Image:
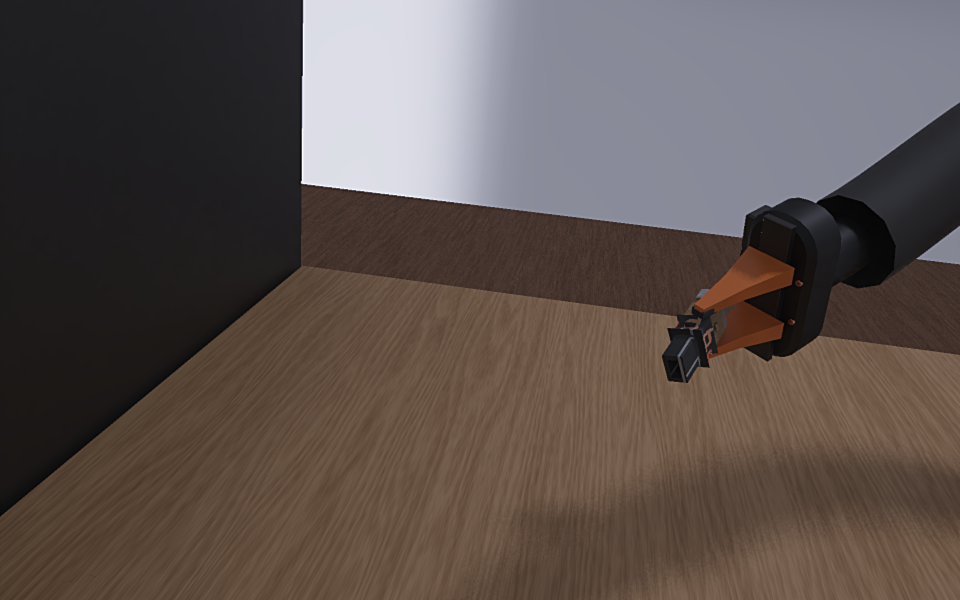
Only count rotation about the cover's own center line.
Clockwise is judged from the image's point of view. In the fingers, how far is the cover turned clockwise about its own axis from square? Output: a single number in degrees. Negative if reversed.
-17
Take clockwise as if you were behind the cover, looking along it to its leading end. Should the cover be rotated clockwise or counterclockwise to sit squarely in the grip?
Counterclockwise
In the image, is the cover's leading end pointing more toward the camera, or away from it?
Toward
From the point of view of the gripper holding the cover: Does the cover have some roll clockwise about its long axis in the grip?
Yes
